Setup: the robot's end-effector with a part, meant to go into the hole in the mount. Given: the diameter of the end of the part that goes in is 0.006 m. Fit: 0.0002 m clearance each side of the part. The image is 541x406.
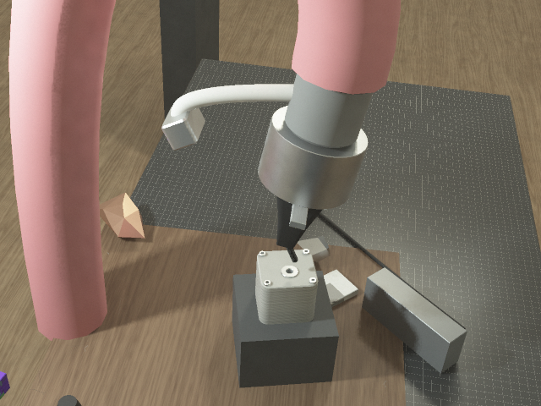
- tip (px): (295,260)
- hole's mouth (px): (289,271)
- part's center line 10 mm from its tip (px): (292,253)
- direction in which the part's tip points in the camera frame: [0.31, 0.68, 0.67]
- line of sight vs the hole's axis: 46.9 deg
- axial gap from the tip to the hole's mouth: 12.9 mm
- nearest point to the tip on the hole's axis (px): (290,260)
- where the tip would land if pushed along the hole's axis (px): (294,270)
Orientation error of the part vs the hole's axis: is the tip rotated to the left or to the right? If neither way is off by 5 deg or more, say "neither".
right
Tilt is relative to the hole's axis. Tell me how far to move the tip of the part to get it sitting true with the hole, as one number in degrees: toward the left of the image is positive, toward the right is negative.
20.2°
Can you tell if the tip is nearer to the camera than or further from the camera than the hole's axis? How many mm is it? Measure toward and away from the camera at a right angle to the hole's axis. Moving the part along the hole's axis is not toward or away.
1.0 mm further
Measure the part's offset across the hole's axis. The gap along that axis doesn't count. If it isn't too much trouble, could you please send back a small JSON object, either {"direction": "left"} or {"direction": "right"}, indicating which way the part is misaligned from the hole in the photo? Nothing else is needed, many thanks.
{"direction": "right"}
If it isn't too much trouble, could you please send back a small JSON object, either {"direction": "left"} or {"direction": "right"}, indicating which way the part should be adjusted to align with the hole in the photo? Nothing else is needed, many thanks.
{"direction": "left"}
